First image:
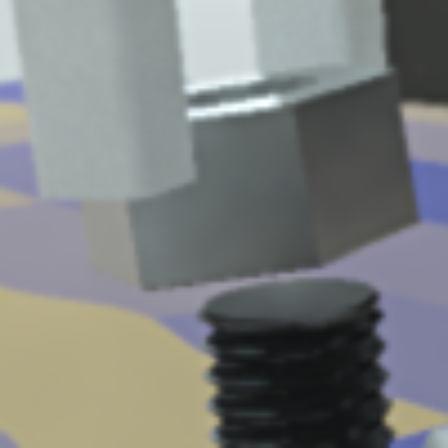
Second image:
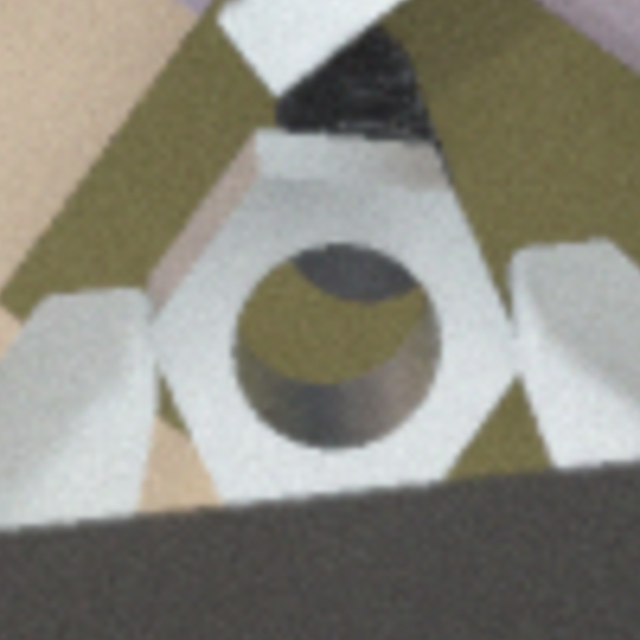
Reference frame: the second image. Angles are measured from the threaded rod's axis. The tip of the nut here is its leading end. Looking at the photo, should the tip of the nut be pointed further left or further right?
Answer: It should be pointed further right.

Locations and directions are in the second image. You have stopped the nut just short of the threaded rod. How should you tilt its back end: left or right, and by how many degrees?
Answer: Left, 2°

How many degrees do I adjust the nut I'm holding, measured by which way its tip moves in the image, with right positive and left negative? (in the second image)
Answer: 2°

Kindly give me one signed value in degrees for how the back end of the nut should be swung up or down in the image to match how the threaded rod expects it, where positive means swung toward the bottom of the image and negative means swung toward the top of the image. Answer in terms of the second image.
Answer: -3°

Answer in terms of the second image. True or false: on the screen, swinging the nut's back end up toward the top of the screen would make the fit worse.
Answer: False

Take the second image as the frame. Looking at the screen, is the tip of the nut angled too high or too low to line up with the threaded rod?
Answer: Too high

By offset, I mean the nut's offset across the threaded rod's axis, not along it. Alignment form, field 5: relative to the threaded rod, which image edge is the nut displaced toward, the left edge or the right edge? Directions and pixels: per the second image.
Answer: Left edge

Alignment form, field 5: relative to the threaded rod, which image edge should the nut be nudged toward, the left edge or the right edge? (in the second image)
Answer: Right edge

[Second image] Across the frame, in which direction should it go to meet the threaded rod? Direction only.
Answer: right

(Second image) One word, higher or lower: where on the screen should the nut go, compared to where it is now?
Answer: higher
